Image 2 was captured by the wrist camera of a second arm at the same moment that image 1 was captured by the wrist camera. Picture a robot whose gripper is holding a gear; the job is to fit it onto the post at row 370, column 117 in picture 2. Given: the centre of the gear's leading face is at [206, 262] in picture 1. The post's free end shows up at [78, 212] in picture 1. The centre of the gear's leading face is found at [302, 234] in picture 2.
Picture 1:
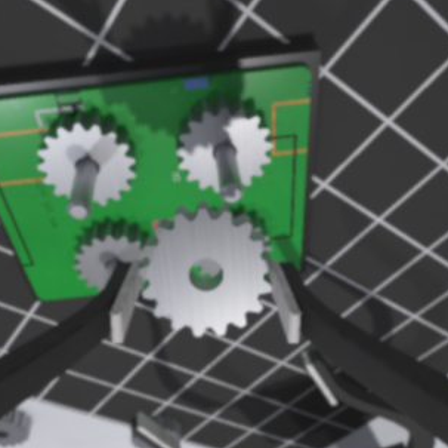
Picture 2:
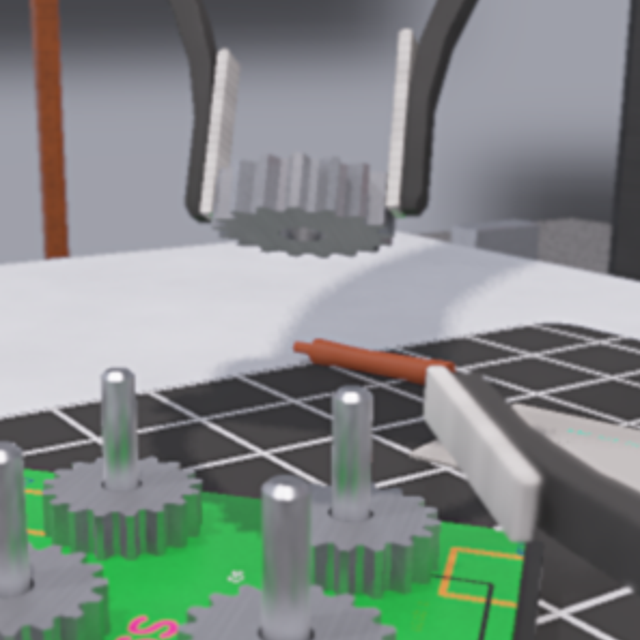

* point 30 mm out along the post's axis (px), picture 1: [63, 290]
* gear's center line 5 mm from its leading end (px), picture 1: [206, 269]
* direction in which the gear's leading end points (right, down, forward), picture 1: [0.00, -0.29, 0.96]
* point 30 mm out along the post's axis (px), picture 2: [111, 208]
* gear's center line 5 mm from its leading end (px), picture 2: [304, 205]
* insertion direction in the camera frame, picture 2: [0.03, 0.97, 0.25]
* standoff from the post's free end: 26.2 mm
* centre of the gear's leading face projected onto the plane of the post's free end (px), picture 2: [300, 384]
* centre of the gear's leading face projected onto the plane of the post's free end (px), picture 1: [199, 197]
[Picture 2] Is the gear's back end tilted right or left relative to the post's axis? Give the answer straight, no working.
right
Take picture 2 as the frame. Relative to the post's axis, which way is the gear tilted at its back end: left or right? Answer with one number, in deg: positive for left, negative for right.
-6.8
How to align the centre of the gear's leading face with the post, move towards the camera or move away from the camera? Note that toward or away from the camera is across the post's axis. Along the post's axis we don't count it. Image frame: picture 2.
away
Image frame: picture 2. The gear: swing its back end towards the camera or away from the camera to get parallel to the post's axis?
towards
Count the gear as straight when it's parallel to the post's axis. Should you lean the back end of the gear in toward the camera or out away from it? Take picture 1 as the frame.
away
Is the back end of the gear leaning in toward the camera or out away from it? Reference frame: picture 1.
toward
